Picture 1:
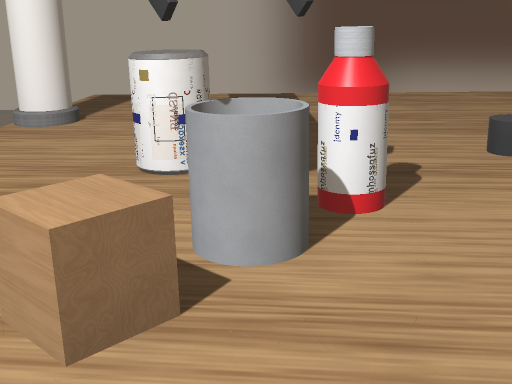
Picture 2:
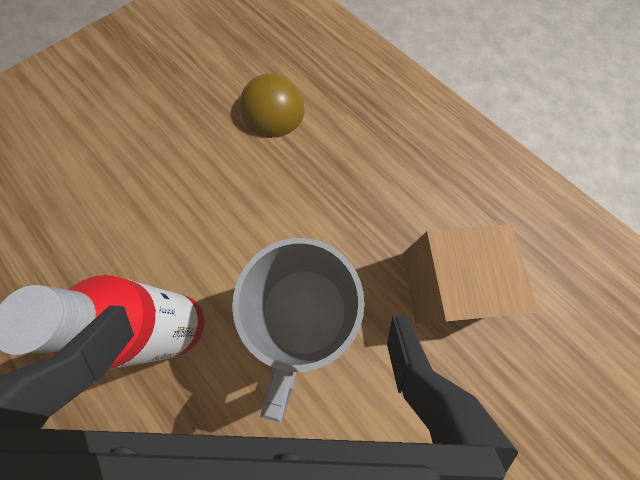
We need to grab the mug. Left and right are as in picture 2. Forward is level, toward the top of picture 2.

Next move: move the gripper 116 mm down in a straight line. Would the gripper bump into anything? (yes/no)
yes
